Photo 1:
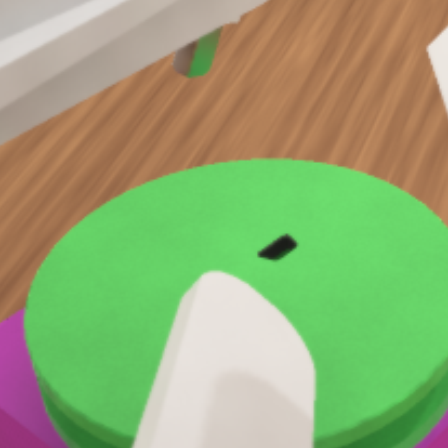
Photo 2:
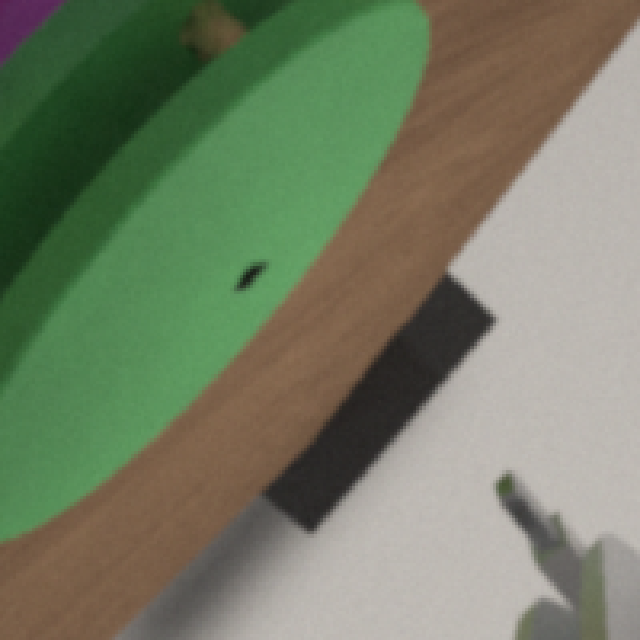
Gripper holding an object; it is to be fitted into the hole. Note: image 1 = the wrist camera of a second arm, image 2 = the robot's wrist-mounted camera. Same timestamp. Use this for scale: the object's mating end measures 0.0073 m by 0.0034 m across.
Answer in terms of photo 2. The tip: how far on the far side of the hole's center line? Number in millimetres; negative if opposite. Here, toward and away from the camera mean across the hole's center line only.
-12.6
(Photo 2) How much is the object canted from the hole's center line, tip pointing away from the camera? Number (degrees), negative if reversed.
-20
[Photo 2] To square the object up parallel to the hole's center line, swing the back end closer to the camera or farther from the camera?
closer
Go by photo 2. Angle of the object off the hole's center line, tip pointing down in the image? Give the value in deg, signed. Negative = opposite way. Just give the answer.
-8
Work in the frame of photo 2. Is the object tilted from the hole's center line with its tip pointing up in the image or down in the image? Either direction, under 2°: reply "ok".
up
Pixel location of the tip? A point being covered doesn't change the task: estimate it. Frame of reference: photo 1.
[191, 72]
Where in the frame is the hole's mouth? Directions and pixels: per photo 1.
[279, 248]
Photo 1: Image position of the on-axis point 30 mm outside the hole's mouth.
[267, 117]
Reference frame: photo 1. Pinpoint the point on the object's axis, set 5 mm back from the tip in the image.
[199, 46]
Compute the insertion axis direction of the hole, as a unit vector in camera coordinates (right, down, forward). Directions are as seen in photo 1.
[0.04, 0.79, 0.61]
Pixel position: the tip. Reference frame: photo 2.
[504, 485]
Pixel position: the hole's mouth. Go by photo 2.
[249, 277]
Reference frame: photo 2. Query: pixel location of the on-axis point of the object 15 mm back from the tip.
[564, 559]
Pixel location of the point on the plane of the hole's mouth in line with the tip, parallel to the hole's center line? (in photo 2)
[243, 250]
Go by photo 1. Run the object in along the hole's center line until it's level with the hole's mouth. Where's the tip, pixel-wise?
[218, 268]
